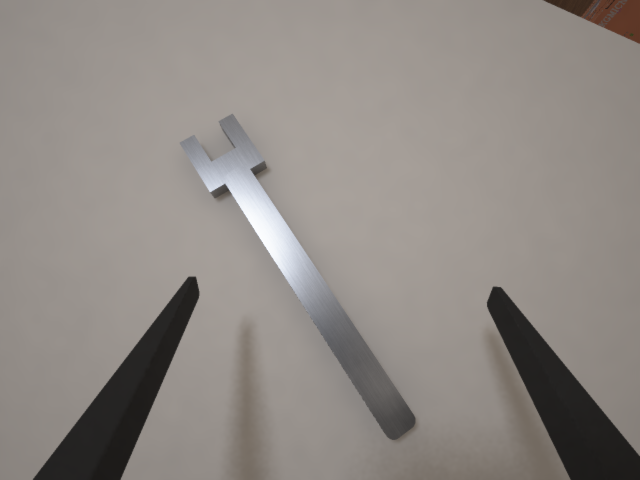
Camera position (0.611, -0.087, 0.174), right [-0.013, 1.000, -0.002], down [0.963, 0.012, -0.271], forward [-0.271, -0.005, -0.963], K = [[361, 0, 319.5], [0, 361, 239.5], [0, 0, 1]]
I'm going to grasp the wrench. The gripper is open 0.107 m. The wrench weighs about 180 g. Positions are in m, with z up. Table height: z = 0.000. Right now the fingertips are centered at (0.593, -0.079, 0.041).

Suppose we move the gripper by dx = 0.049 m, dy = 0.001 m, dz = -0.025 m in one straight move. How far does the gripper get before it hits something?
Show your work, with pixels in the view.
Path of the gripper's tip: (343, 289) to (342, 421)
Height above the table: 0.041 m to 0.016 m
Nothing is in the way.
Answer: All the way

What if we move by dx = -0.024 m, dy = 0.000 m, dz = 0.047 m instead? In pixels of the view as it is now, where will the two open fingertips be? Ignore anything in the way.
(149, 165) and (560, 177)

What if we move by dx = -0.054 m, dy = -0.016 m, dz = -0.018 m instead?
(187, 172) and (421, 179)

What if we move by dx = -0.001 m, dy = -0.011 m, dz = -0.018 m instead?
(185, 288) and (442, 297)

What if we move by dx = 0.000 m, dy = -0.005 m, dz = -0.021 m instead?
(202, 292) and (455, 301)

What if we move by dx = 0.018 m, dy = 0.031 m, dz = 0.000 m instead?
(278, 337) and (583, 348)
